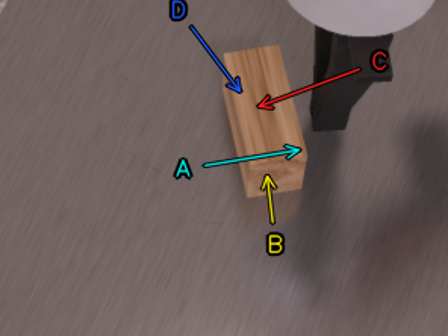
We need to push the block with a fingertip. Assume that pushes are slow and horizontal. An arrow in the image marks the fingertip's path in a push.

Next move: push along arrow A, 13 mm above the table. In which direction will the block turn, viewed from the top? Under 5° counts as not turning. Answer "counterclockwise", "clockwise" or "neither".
counterclockwise
